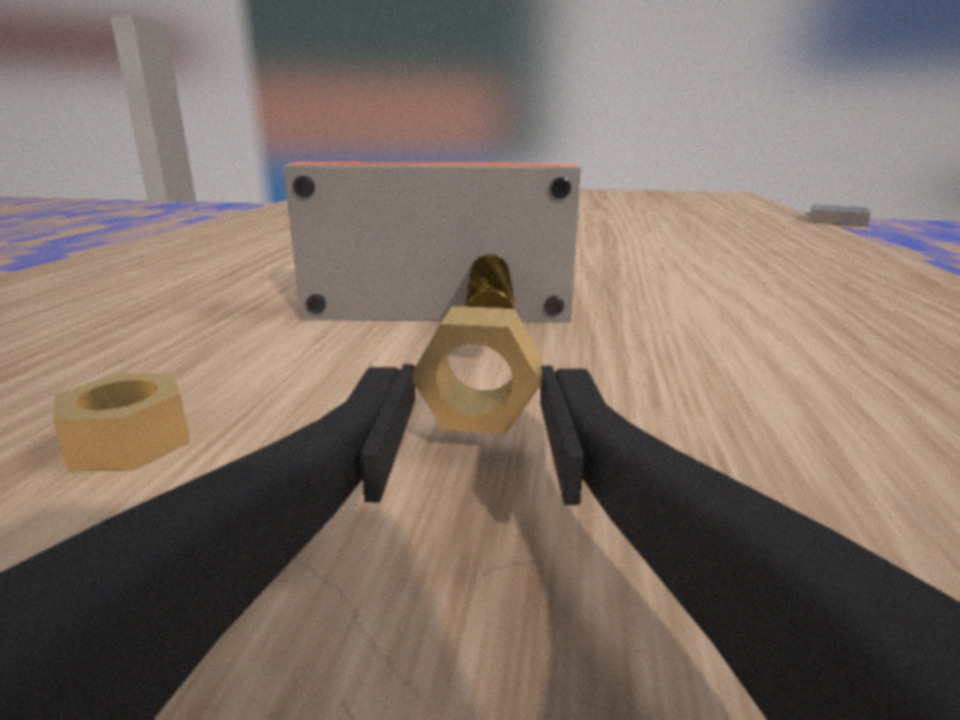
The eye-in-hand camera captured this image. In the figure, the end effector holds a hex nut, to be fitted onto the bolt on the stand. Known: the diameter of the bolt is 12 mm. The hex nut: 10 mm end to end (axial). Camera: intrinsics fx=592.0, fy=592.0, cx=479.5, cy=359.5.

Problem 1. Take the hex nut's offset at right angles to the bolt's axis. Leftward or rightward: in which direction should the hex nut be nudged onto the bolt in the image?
Rightward

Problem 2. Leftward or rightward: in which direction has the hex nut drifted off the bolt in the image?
Leftward

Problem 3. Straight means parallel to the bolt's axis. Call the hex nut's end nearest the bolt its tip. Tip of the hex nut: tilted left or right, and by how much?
Right by 7°

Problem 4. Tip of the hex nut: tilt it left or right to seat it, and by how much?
Left by 7°

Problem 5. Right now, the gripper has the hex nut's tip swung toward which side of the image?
Right

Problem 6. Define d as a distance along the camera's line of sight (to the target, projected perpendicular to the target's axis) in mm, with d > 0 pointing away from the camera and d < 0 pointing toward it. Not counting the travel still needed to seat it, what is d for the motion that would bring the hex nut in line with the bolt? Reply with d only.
1
